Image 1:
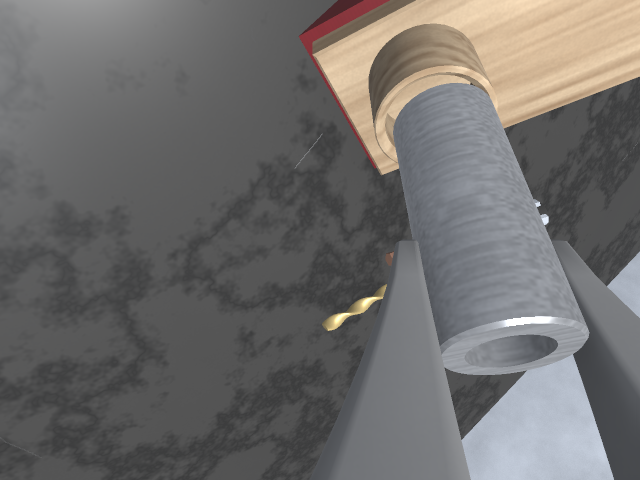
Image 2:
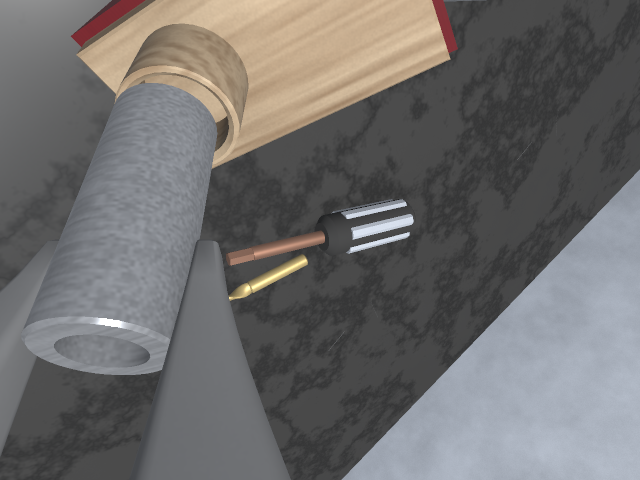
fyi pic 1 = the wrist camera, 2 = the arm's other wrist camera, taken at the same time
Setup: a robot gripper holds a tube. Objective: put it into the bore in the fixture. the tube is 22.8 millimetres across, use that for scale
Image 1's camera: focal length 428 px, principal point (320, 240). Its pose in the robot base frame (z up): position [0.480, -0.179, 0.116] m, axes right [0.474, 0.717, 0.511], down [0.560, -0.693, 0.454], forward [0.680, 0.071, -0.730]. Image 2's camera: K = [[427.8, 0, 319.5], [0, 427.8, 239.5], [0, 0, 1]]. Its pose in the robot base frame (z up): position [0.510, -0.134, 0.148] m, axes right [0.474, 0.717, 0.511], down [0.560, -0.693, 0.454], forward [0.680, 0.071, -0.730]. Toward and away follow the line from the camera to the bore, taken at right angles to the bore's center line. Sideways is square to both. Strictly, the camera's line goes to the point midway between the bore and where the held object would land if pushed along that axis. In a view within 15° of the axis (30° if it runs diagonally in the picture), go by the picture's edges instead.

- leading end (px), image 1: (442, 126)
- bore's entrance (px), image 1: (434, 123)
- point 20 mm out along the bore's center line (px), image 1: (450, 178)
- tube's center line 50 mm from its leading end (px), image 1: (503, 329)
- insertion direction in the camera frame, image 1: [0.00, -0.77, 0.64]
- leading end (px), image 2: (166, 126)
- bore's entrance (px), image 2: (178, 123)
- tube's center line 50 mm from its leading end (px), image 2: (110, 329)
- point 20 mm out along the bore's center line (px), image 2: (159, 178)
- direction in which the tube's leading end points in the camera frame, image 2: [-0.03, -0.81, 0.58]
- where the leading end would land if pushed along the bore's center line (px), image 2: (173, 109)
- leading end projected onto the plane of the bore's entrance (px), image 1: (437, 109)
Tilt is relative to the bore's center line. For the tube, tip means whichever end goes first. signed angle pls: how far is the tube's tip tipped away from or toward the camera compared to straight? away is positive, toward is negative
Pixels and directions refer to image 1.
-4°
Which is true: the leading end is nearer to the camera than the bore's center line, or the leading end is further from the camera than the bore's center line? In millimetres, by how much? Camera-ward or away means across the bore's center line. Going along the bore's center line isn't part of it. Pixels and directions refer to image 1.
nearer, 3.8 mm
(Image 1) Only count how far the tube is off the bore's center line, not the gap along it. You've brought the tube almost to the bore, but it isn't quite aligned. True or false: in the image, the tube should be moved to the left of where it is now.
True
